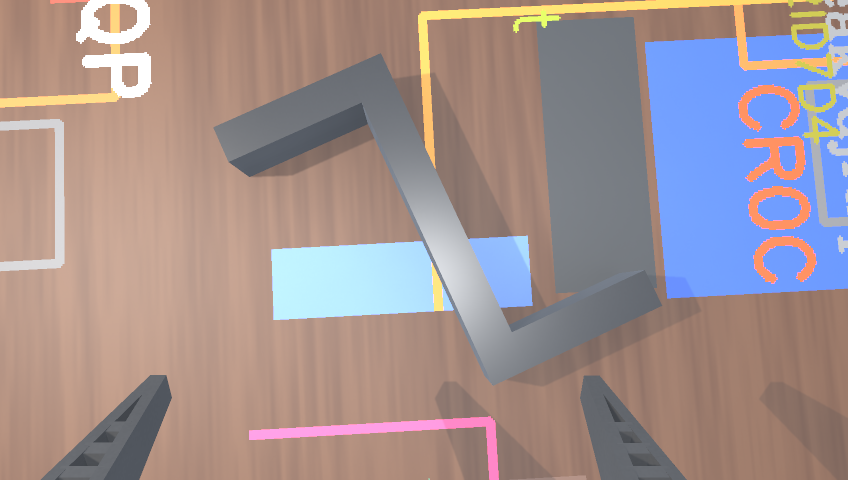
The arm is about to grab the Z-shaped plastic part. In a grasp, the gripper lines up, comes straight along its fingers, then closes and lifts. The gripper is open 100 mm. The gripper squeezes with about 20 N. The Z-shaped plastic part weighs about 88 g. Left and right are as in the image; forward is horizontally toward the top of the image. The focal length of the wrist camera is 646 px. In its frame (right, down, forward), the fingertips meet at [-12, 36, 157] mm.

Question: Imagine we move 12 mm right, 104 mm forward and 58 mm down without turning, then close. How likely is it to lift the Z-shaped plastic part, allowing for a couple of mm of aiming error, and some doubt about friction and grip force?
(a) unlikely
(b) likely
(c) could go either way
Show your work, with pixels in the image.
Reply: Open fingertips: [278, 56] and [567, 58]
Their height above the table: 44 mm
Way in: clear.
Between the pads: nothing. They close 16 mm short of it.
Answer: a
